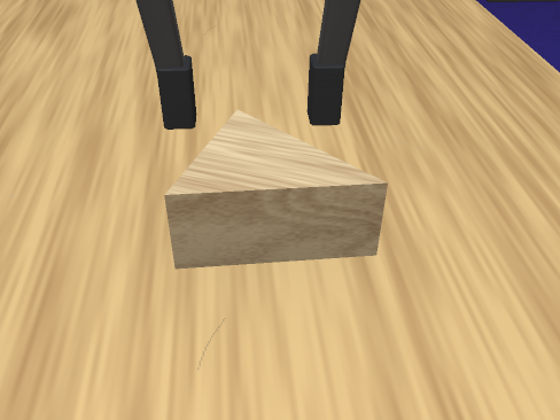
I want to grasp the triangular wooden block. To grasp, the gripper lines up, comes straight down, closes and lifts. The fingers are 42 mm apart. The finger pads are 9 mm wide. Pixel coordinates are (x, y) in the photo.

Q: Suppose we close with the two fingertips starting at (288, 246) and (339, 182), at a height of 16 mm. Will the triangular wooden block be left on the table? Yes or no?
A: No
